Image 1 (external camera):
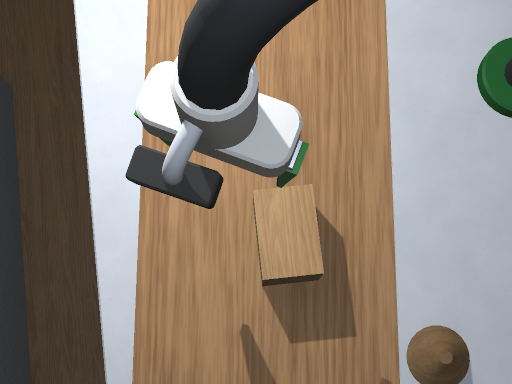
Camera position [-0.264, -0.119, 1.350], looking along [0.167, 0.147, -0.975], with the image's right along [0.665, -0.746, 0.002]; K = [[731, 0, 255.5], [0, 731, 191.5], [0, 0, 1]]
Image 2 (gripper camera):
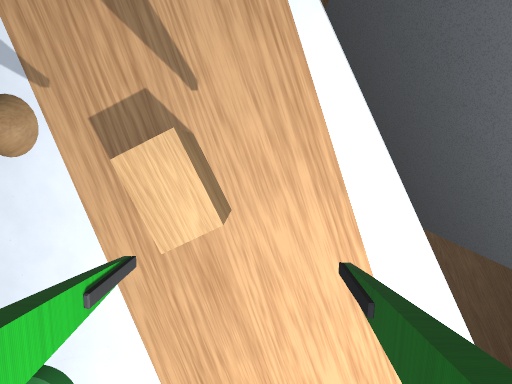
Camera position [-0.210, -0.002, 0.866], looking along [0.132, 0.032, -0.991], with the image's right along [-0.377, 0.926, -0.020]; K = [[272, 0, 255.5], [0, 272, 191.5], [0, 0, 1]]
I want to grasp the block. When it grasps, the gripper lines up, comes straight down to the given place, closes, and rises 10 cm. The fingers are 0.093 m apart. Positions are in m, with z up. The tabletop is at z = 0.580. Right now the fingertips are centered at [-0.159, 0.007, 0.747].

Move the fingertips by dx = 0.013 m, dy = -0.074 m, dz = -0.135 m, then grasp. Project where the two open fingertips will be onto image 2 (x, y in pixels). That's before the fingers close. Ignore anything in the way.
[123, 190] and [220, 192]

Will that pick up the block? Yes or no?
Yes
